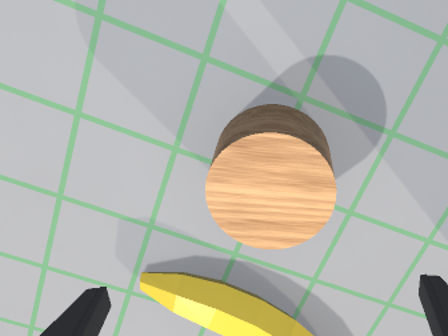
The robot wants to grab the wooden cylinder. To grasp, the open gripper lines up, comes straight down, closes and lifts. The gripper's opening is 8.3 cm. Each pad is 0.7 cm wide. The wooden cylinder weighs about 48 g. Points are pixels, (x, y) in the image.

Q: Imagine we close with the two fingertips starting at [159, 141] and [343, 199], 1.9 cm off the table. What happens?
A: It's held firmly, and lifts cleanly.
